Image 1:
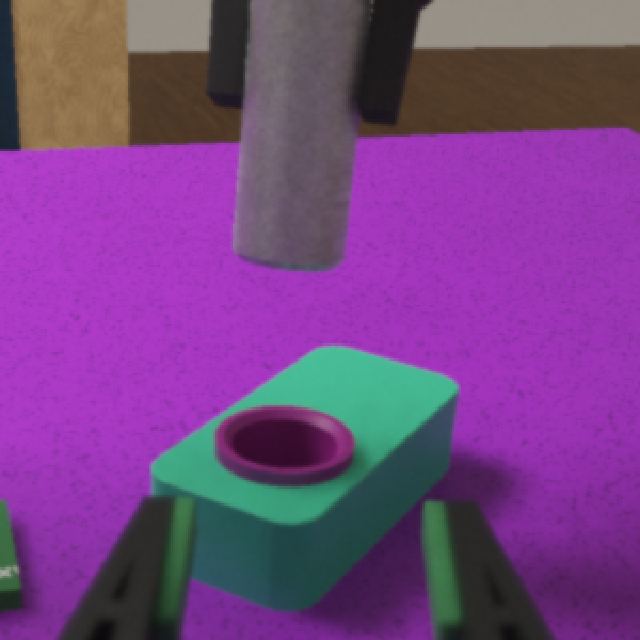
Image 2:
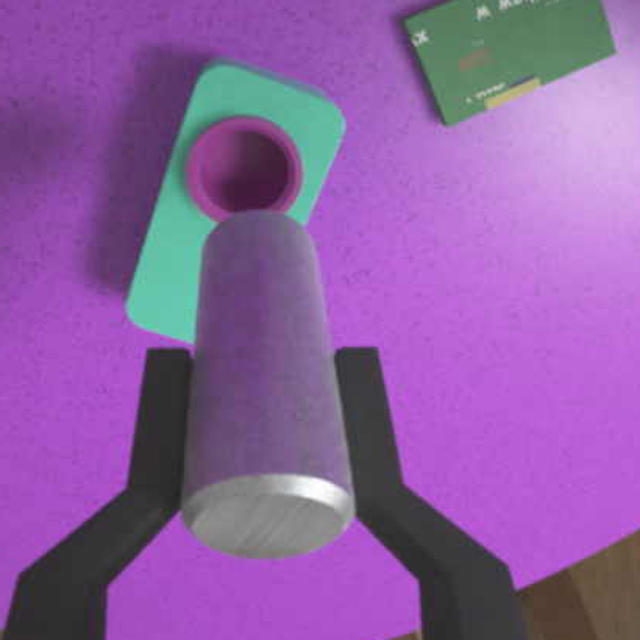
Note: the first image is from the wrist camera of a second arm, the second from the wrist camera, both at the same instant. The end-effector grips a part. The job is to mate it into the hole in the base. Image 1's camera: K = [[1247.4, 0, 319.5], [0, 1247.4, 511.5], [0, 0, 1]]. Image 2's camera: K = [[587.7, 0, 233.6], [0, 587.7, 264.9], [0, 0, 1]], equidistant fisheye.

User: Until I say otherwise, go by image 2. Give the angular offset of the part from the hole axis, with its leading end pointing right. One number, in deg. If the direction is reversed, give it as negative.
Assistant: 1
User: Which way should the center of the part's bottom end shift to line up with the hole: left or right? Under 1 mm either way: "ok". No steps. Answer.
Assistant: left
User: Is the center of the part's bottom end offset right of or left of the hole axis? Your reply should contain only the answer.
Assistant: right
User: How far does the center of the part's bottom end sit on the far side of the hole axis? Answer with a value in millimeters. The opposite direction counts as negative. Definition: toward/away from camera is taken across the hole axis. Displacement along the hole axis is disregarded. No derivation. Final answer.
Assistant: 5.7
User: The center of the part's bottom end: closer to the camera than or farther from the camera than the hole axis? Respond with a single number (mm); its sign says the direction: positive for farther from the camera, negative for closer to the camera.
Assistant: 5.7
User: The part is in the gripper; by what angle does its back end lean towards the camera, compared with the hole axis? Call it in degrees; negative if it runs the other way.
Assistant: -11
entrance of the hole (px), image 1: [285, 437]
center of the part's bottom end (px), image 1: [287, 261]
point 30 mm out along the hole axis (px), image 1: [290, 332]
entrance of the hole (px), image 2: [244, 175]
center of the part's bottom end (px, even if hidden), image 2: [258, 253]
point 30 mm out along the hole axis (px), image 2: [246, 208]
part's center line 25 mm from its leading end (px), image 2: [261, 323]
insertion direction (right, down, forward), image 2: [0.00, -0.44, 0.90]
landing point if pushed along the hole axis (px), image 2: [252, 191]
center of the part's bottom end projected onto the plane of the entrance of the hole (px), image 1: [279, 426]
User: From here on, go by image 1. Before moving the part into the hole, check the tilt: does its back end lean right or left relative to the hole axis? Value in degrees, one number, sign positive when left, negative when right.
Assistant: -2
